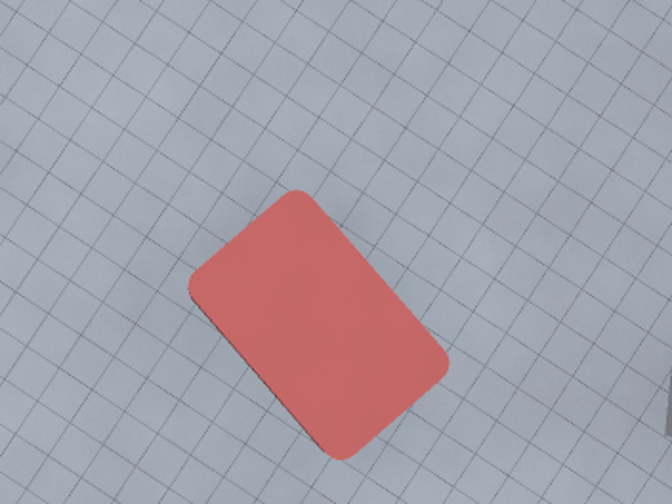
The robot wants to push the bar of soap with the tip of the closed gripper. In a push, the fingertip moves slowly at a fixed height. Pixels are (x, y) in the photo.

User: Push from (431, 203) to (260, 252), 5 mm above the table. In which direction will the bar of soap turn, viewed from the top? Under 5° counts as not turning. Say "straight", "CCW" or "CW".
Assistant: CCW
